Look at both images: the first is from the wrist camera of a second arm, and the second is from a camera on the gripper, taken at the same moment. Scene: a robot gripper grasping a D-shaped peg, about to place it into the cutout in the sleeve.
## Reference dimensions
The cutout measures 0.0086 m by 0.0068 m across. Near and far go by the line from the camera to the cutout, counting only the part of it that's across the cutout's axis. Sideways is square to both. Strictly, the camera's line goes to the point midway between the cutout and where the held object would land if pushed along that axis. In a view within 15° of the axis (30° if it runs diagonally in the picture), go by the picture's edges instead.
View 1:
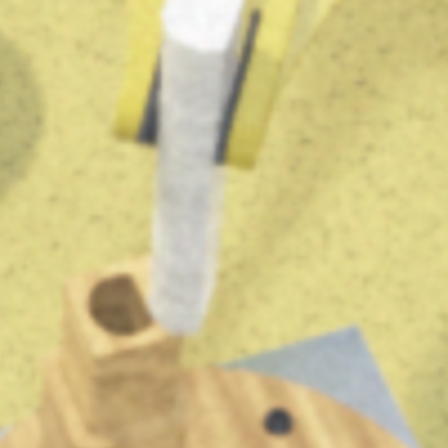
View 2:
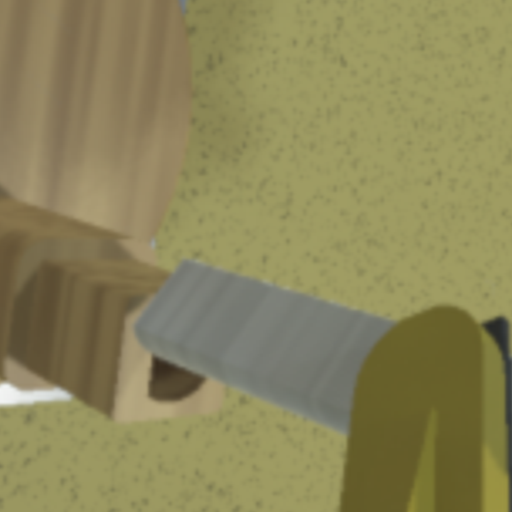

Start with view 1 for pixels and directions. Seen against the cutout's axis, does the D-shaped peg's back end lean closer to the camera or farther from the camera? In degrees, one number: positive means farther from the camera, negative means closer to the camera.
-1.3
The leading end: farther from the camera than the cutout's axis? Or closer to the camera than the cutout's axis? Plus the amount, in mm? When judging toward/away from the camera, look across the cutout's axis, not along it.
closer, 3 mm
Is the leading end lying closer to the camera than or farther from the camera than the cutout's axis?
closer
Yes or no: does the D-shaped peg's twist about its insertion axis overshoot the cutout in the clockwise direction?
Yes
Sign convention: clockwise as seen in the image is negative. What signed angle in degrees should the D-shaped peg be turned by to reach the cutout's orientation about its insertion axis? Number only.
37.1
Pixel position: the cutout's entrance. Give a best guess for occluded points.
(124,304)
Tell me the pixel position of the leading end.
(186,302)
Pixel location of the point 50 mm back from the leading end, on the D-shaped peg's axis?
(208,22)
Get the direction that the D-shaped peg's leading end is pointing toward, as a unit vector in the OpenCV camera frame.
[0.06, 0.49, 0.87]
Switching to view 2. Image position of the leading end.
(175,307)
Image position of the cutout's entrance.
(176,355)
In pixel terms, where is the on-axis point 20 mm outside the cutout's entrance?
(305,413)
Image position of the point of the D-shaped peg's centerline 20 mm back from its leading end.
(325,361)
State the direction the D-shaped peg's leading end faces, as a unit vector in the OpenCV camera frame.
[-0.71, -0.03, 0.70]
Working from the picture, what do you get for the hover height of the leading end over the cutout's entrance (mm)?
7 mm
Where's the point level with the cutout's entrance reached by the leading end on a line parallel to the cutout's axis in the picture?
(137,292)
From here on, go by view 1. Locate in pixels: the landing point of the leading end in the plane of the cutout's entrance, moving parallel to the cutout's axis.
(181,334)
